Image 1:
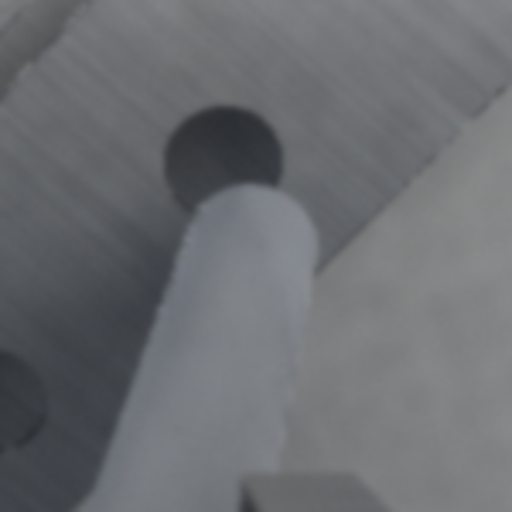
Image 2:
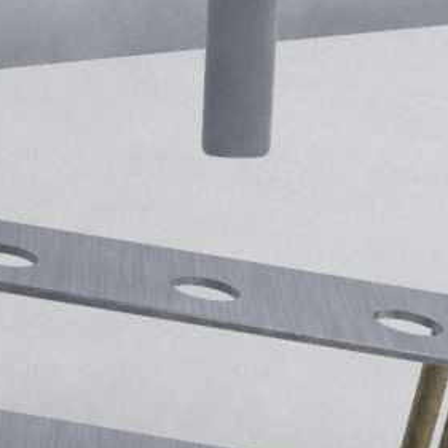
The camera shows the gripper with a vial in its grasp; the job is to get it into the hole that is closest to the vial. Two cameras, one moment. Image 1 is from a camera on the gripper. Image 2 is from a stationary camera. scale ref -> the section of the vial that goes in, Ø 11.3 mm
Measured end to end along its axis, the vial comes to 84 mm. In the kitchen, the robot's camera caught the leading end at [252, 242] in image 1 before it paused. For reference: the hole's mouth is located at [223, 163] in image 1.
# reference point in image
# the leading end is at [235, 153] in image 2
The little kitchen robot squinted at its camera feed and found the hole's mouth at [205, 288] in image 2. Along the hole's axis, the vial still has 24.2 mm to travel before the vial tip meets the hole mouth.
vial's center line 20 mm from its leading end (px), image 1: [229, 328]
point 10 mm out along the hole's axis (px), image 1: [231, 191]
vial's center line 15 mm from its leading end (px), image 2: [239, 62]
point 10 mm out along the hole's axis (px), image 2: [217, 233]
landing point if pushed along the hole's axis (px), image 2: [206, 290]
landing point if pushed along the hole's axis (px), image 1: [230, 167]
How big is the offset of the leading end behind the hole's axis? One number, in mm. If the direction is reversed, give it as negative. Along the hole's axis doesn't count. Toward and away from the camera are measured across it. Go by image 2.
-0.8
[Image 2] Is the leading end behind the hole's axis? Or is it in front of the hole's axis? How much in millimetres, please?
in front, 0.8 mm
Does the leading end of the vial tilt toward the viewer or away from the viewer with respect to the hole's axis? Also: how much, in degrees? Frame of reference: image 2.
toward, 5 degrees
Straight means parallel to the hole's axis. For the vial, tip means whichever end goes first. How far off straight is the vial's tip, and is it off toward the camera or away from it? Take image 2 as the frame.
5°, toward the camera
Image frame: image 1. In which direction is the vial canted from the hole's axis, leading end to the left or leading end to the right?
right
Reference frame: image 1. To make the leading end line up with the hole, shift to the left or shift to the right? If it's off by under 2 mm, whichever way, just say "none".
none
